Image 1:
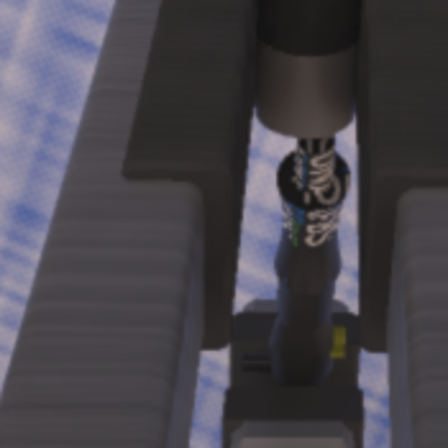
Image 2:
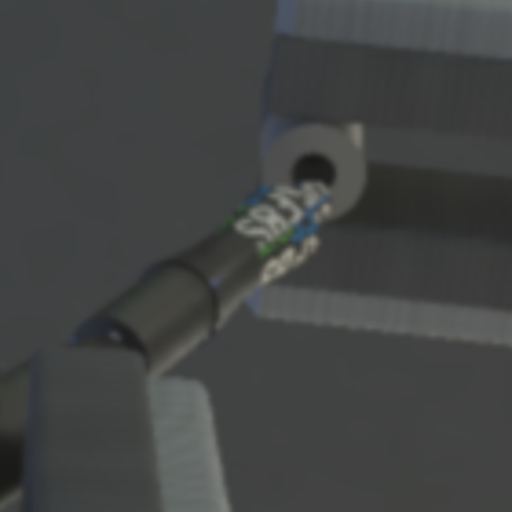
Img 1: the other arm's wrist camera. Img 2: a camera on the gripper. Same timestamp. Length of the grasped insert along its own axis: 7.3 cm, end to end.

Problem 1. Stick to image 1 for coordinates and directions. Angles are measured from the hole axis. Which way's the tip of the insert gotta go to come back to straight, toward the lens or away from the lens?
Away
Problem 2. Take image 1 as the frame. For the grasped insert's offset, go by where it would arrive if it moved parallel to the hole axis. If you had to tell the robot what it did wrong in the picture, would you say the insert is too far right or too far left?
I'd say it's too far right.
